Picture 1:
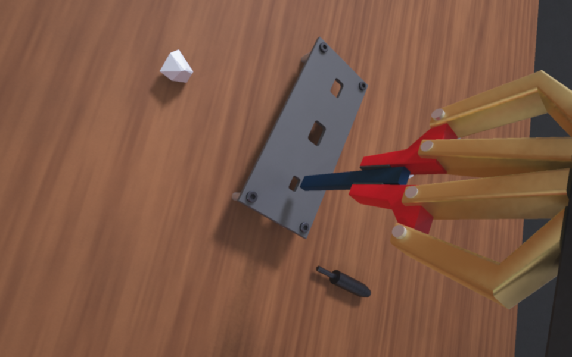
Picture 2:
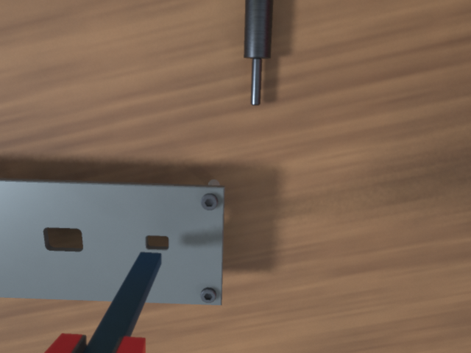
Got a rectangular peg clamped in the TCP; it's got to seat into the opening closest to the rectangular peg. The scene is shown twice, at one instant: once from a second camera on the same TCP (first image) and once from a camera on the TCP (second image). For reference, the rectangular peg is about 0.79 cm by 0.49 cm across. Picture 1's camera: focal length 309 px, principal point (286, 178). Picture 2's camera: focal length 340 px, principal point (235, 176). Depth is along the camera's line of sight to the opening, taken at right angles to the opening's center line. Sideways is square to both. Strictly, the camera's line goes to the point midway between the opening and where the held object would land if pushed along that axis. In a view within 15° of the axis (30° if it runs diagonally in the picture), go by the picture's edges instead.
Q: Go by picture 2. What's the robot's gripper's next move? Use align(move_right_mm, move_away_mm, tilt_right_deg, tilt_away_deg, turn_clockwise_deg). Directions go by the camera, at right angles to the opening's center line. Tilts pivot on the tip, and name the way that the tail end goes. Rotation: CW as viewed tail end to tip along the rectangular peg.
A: align(-0.4, -0.3, 0, -1, -1)
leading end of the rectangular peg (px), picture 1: (305, 183)
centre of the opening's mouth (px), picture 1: (294, 183)
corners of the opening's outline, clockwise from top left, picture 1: (294, 175), (301, 179), (295, 192), (288, 188)
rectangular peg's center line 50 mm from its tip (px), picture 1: (371, 179)
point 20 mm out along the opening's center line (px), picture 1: (315, 182)
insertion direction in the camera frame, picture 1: [-0.54, 0.04, 0.84]
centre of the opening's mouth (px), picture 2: (157, 242)
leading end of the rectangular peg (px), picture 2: (150, 258)
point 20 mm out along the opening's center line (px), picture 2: (143, 269)
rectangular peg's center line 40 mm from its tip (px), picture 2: (110, 339)
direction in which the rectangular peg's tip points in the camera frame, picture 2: [0.01, -0.28, 0.96]
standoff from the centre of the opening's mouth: 0.0114 m
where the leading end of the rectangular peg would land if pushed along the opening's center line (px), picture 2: (158, 244)
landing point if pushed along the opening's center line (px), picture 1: (294, 183)

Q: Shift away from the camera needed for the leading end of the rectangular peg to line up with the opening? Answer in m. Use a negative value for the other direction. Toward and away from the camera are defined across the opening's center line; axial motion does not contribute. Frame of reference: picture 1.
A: 0.0005
